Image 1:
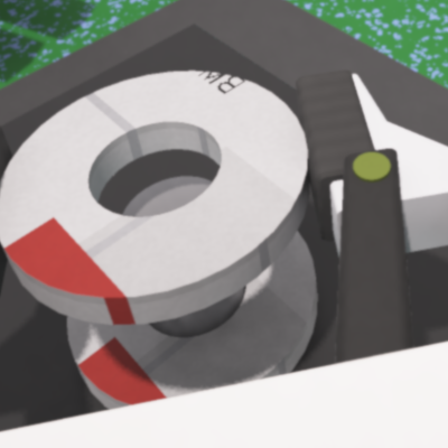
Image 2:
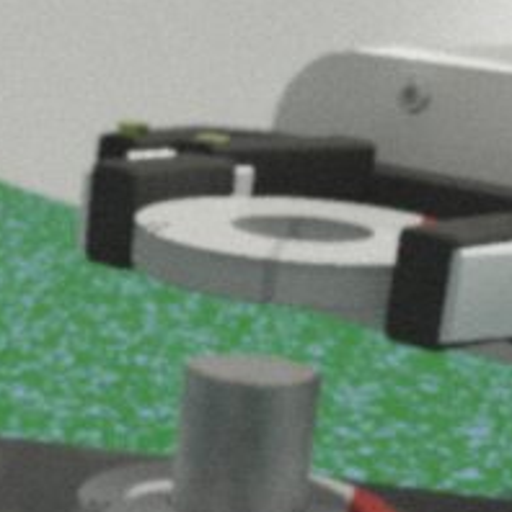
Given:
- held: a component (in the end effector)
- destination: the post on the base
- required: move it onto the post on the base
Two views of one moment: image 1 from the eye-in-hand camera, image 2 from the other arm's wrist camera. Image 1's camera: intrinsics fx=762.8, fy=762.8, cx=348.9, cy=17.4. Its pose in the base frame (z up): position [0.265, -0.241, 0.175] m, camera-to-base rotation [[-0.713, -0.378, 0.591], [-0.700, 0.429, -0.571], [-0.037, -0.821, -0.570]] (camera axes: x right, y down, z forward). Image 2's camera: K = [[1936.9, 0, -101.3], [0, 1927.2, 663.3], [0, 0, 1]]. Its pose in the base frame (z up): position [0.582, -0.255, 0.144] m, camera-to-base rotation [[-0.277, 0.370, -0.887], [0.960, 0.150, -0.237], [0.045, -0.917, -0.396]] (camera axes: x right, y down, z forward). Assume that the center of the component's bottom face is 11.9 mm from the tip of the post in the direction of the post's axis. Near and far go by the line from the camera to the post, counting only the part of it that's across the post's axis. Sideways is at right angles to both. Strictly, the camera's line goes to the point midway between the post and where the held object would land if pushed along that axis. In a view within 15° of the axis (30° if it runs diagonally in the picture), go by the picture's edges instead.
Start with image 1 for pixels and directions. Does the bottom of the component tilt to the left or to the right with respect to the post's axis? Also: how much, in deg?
0.0°
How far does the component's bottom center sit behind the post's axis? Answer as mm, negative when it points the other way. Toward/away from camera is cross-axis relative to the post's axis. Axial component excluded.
-6.2
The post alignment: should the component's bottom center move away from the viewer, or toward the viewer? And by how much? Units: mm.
6.2 mm away
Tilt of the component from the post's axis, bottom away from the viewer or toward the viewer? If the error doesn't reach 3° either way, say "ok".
ok
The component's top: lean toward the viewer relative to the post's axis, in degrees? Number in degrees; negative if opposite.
-0.5
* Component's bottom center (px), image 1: (162, 194)
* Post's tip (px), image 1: (175, 217)
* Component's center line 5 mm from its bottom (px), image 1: (156, 168)
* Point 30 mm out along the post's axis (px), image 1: (137, 64)
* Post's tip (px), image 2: (253, 371)
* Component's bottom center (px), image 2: (297, 271)
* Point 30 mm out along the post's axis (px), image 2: (283, 125)
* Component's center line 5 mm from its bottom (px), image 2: (301, 231)
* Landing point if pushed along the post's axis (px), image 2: (285, 364)
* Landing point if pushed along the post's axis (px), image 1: (177, 249)
